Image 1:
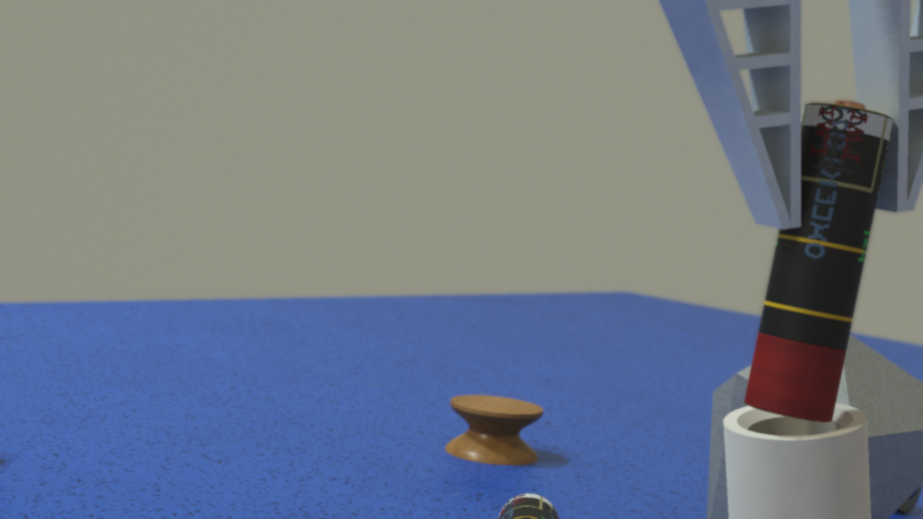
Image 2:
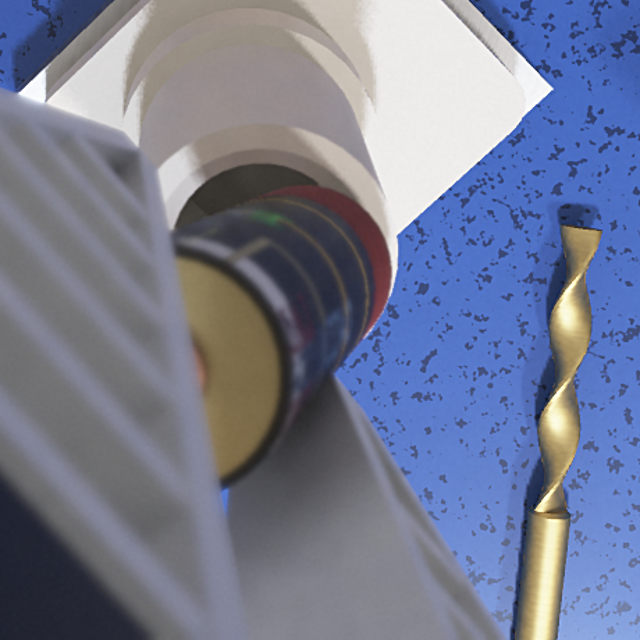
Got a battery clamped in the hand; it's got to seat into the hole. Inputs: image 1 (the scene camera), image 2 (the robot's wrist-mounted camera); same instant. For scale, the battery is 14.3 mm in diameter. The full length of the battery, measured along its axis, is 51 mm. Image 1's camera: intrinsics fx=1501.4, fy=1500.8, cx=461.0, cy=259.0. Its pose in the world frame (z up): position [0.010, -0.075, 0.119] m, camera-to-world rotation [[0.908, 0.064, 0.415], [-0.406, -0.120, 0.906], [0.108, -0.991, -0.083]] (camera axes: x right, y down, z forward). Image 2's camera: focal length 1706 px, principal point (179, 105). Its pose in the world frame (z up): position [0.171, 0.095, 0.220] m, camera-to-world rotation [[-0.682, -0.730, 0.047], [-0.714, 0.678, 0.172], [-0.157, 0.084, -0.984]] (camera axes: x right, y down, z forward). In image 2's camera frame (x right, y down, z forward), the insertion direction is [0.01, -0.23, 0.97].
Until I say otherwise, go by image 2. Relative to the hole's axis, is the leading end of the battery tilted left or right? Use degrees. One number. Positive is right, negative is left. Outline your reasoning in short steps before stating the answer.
Leading end at (307, 270)
30 mm back along its center line: (236, 321)
If it were straight, that would be at (335, 418)
The difference has a component of 83.6 px left
At about 15.07 px/mm, that's 83.6 / 15.07 = 5.5 mm
Its rear end leans asin(5.5 / 30) = 11° that way, so its leading end points right
Answer: 11

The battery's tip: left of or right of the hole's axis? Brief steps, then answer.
Leading end at (307, 270), hole at (261, 256)
Gap along the axis ≈ 2.1 mm
Pushed straight in, it lands at (305, 261)
Its miss has a component of 43.2 px right
Scale that way ≈ 11.82 px/mm
Offset = 43.2 / 11.82 = 3.7 mm
Answer: Right

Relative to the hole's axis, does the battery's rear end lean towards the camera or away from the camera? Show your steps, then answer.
Leading end at (307, 270)
30 mm back along its center line: (236, 321)
If it were straight, that would be at (335, 418)
The difference has a component of 101.5 px towards the camera
At about 14.09 px/mm, that's 101.5 / 14.09 = 7.2 mm
Its rear end leans asin(7.2 / 30) = 14° that way, so its leading end points away from the camera
Answer: Towards

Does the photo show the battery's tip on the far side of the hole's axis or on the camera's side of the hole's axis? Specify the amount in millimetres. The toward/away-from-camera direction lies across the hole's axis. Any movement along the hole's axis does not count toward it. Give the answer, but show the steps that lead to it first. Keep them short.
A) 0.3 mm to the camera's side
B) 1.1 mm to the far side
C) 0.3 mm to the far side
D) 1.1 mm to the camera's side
Image 2: leading end at (307, 270), hole at (261, 256)
Image 1: leading end at (787, 413), hole at (794, 419)
Let g be the gap along the axis, d the offset away from image 2's camera, and s the offset to the right in image 2
s ≈ 3.7 mm
In image 2 it looks 1.6 mm out along the axis: 0.32 g + 0.95 d - 0.04 s = 1.6
In image 1 it looks 1.0 mm out along the axis: 0.96 g - 0.28 s = 1.0
Solving: g = 2.1 mm, d = 1.1 mm
Answer: B
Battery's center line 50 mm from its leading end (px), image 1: (848, 110)
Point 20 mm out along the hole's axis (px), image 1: (788, 300)
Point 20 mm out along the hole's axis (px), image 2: (270, 343)
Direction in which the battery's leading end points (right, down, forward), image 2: [0.23, -0.02, 0.97]
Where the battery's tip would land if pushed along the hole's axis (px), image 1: (787, 425)

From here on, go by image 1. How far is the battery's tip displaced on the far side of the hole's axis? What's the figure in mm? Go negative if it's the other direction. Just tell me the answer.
-3.7

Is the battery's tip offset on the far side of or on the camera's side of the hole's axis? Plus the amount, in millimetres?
Camera's side, 3.7 mm
